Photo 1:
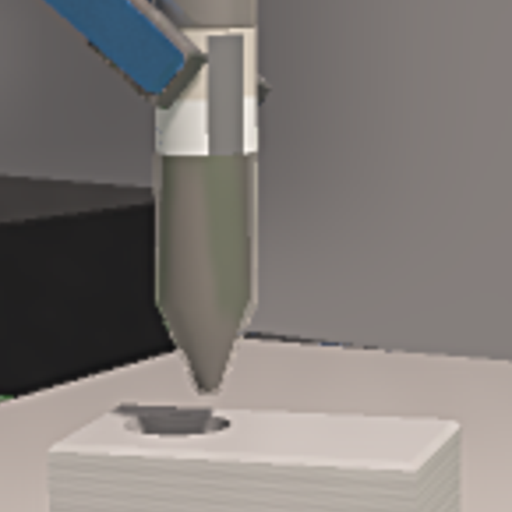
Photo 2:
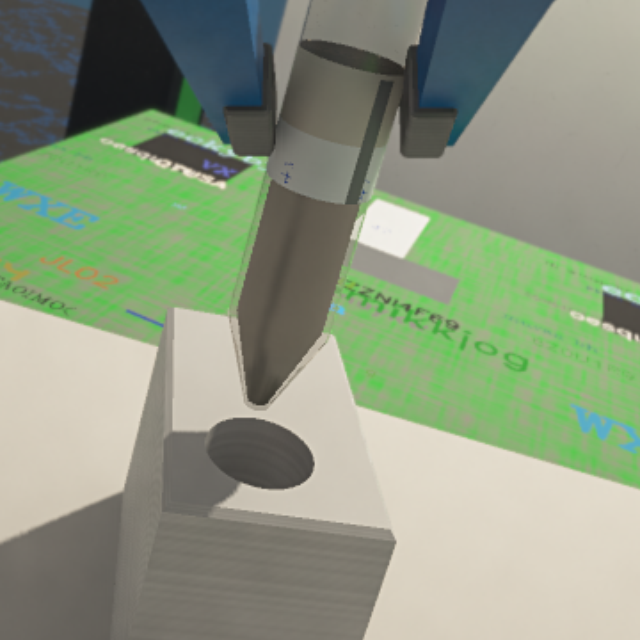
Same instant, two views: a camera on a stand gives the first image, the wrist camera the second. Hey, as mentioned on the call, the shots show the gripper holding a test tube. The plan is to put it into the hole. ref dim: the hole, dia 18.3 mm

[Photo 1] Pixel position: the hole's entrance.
(177, 424)
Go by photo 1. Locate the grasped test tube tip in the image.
(208, 391)
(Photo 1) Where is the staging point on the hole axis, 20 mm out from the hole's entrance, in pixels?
(175, 306)
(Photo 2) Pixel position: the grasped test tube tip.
(256, 403)
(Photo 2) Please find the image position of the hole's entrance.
(260, 451)
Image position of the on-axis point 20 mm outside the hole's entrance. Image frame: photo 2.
(290, 344)
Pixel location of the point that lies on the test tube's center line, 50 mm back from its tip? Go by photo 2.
(335, 121)
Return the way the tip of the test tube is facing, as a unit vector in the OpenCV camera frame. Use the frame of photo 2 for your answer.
[-0.25, 0.93, 0.27]
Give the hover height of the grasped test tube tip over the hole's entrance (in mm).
5.5 mm
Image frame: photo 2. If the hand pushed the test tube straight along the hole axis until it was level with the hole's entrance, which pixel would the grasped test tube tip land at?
(248, 431)
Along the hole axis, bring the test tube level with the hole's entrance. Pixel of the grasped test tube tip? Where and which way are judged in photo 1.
(208, 424)
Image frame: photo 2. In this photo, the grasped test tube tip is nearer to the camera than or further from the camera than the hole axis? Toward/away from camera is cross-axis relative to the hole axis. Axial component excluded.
Further
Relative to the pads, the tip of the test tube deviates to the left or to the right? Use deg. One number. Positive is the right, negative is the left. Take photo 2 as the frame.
-14
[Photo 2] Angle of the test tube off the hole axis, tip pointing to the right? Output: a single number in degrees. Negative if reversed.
0
